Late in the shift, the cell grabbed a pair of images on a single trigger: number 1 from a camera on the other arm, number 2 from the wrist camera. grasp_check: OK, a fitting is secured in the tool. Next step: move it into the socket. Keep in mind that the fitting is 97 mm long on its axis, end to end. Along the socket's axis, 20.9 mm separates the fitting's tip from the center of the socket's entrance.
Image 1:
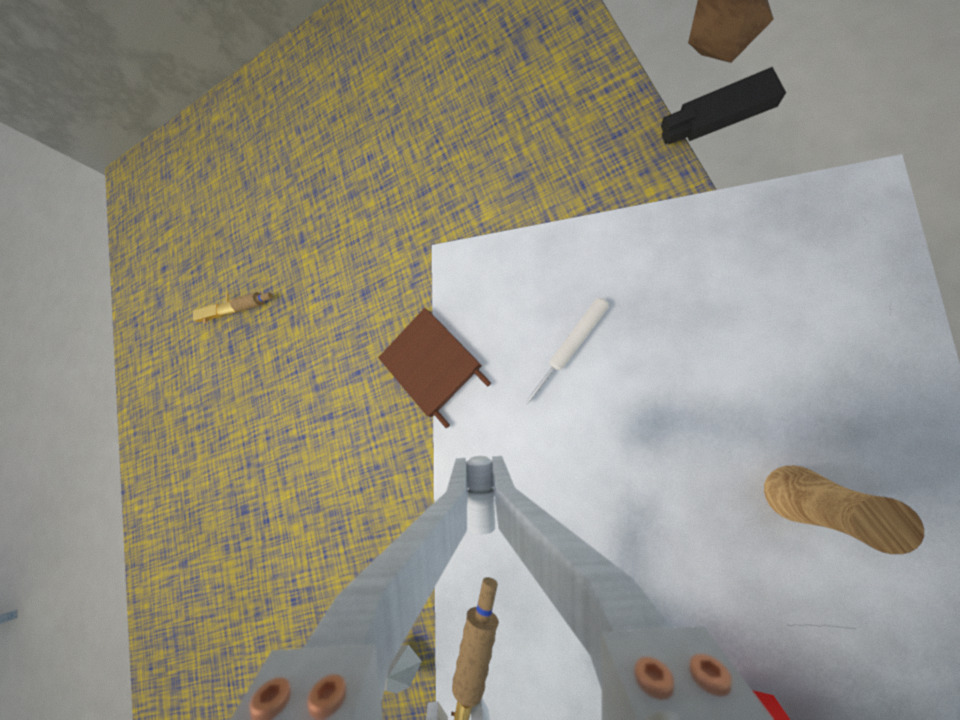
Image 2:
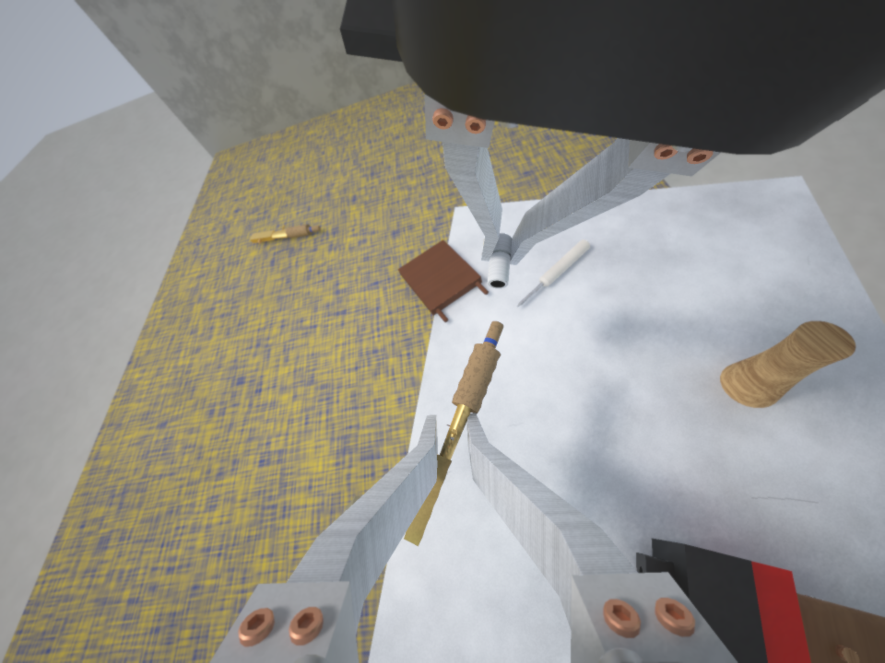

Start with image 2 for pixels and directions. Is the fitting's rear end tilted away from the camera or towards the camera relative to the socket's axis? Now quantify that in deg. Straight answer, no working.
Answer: towards, 3.4°
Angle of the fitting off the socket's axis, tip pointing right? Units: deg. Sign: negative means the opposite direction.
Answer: 14.9
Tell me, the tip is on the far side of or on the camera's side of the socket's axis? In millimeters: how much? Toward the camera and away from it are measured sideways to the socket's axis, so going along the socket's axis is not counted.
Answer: far side, 0.9 mm
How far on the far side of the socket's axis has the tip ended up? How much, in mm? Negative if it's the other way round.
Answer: 0.9
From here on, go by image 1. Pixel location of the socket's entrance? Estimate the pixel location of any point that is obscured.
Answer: (482, 529)
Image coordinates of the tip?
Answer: (490, 581)
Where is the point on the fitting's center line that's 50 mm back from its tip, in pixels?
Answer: (463, 709)
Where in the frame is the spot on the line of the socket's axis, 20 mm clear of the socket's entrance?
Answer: (485, 580)
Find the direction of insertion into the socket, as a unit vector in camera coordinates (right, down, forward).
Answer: [-0.05, -1.00, 0.03]
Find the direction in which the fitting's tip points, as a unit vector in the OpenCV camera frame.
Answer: [0.21, -0.98, 0.04]
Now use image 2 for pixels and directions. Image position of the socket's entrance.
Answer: (497, 284)
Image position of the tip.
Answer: (497, 324)
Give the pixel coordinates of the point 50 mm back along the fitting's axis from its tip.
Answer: (458, 423)
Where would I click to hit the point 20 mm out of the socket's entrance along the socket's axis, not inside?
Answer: (494, 321)
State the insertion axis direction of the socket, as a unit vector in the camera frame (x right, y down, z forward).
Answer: [0.14, -0.94, 0.32]
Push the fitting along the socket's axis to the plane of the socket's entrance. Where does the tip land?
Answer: (501, 285)
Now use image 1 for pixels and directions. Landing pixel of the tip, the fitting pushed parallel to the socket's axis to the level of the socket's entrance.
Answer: (487, 528)
